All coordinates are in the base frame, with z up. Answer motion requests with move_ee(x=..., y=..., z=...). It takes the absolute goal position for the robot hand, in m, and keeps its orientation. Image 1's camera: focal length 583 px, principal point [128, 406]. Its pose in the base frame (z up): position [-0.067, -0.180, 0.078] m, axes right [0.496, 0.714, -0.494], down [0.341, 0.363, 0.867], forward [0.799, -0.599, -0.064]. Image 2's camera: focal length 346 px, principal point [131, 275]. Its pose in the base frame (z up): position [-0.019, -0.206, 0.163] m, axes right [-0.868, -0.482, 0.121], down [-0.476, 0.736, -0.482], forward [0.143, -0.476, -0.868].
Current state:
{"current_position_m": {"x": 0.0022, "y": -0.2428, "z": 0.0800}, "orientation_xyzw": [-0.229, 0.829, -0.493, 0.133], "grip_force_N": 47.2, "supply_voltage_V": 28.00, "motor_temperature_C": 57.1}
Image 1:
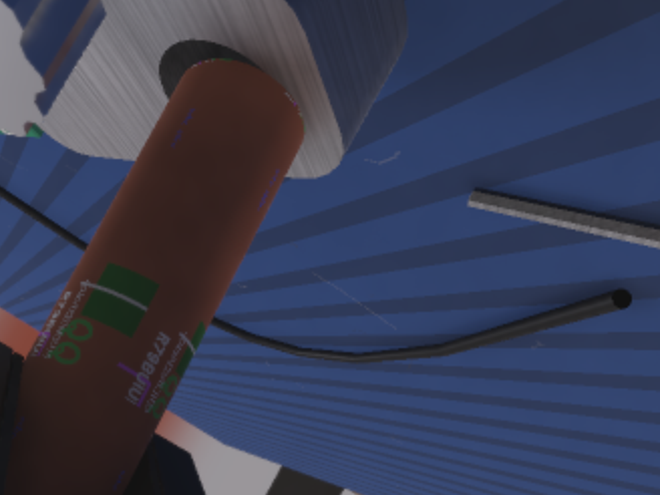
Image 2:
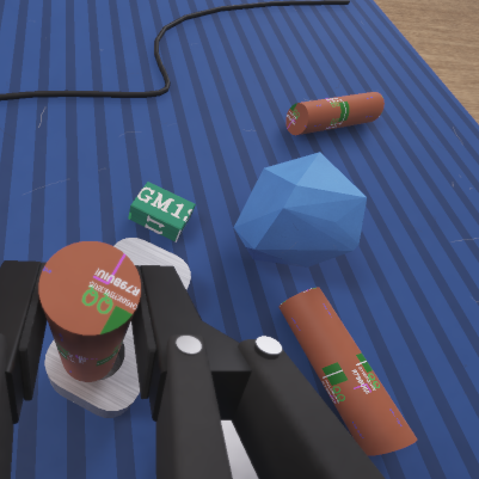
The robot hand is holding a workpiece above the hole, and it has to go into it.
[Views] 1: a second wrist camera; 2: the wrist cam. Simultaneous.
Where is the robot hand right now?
{"x": 0.0022, "y": -0.2428, "z": 0.0800}
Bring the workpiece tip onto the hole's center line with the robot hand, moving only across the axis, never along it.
move_ee(x=0.0005, y=-0.2458, z=0.0800)
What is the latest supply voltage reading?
28.00 V
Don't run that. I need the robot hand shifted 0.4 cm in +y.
move_ee(x=0.0022, y=-0.2388, z=0.0800)
